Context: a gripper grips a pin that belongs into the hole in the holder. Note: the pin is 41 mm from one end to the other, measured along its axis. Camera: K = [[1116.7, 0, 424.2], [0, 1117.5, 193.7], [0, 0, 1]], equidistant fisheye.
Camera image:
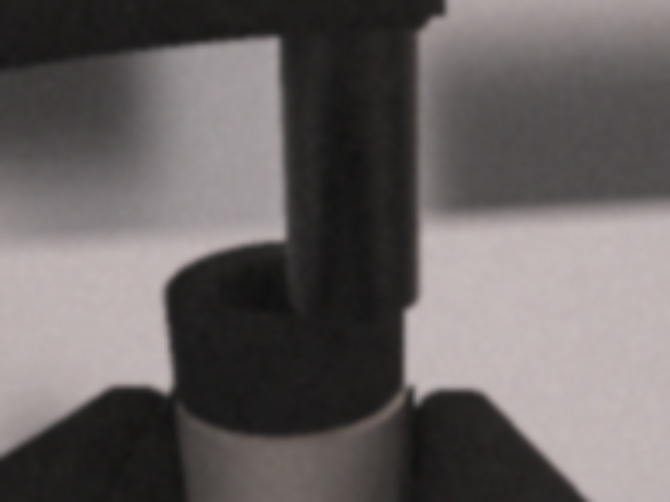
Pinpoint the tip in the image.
(354,295)

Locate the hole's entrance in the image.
(283,283)

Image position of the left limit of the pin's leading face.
(288,297)

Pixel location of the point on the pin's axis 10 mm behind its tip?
(351,165)

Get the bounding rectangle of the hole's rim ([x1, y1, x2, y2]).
[216, 257, 351, 311]

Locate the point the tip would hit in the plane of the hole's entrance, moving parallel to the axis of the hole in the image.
(356,337)

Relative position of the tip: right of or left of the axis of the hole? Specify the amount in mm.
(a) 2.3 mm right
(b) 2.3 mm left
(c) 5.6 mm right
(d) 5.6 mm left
c

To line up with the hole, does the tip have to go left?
Yes

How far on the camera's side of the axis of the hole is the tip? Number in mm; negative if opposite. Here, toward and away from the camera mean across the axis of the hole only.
11.1

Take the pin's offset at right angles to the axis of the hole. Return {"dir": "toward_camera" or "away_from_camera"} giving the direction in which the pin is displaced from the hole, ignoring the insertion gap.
{"dir": "toward_camera"}
